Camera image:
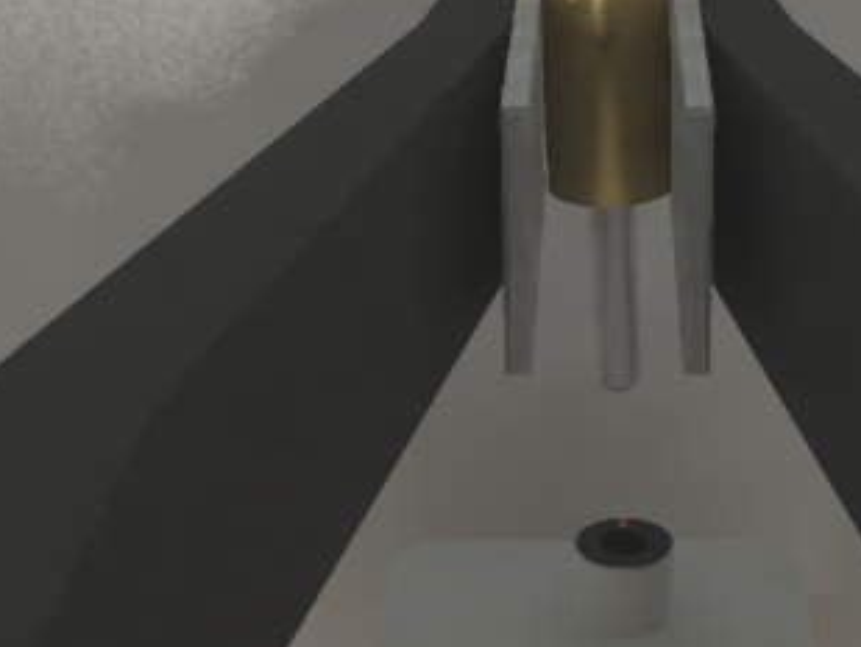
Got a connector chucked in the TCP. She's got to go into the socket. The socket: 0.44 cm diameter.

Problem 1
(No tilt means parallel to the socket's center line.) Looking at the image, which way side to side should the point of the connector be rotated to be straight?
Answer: Left

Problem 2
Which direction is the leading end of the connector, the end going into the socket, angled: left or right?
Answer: right

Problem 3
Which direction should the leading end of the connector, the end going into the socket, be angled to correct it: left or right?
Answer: left
